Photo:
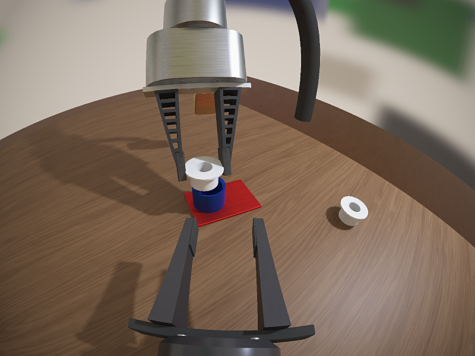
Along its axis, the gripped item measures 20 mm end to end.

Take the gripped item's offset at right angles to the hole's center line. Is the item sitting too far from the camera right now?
No

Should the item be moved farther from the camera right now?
Yes

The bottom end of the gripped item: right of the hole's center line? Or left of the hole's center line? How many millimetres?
Left, 5.1 mm

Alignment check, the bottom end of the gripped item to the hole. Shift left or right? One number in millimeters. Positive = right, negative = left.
5.1
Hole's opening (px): (208, 184)
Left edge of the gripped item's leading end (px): (190, 181)
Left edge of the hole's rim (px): (195, 184)
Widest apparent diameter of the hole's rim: 27 px
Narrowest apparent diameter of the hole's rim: 18 px
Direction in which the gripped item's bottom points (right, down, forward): [-0.09, 0.78, 0.61]
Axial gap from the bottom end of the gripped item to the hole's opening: 7.4 mm
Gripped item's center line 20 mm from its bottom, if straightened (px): (203, 166)
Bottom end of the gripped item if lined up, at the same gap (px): (208, 179)
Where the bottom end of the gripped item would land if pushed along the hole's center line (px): (204, 186)
